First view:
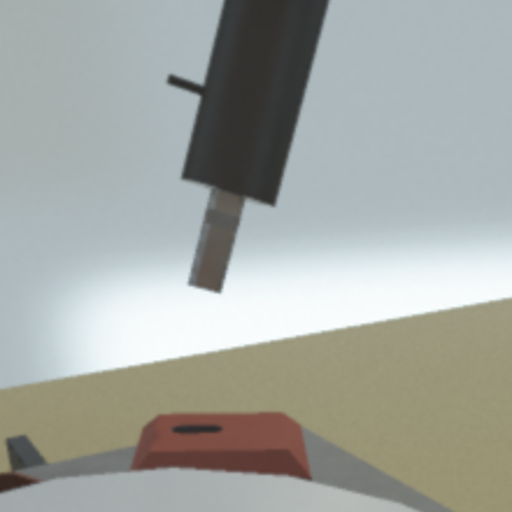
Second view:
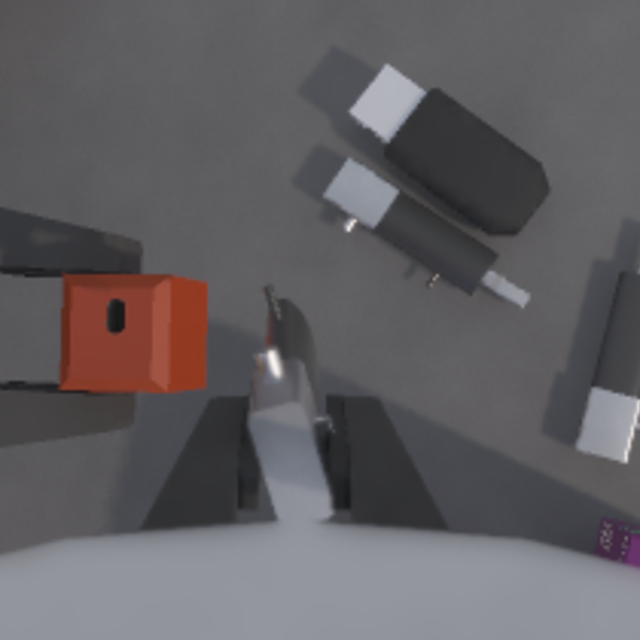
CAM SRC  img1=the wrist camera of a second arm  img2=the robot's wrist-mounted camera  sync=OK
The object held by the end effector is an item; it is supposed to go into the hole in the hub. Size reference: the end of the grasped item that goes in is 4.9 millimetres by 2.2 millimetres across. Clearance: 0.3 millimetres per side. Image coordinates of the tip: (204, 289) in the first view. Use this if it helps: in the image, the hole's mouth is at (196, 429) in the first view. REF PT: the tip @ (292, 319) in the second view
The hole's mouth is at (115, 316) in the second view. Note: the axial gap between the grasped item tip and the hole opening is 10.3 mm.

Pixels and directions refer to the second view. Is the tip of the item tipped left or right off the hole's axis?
left

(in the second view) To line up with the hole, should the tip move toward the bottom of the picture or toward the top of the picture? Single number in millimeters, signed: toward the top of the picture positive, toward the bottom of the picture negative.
1

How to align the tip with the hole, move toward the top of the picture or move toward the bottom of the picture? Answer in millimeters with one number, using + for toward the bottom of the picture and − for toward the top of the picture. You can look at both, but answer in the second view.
-1

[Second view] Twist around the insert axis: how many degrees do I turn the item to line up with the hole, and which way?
16.2°, clockwise

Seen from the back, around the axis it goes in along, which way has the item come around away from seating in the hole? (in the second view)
Counterclockwise

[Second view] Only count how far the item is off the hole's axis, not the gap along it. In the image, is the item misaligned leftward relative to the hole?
No

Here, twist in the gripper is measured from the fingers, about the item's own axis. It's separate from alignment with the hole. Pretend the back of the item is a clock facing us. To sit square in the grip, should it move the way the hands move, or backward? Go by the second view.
It should move the way the hands move, 16.2°.

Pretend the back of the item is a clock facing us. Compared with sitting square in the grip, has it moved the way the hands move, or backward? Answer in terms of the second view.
It has moved backward, 16.2°.

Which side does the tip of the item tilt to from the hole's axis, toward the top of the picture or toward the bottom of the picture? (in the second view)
up

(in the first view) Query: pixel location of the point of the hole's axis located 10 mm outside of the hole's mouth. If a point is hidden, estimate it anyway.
(193, 340)

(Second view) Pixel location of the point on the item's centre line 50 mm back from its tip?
(291, 429)

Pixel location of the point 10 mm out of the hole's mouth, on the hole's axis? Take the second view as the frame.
(98, 314)

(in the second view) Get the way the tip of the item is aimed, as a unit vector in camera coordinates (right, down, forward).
[0.00, -0.23, 0.97]

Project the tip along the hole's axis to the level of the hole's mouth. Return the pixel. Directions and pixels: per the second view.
(302, 320)

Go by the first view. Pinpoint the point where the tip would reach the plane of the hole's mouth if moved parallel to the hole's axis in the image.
(206, 363)

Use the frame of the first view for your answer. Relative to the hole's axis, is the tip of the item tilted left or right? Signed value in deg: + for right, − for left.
-16.1
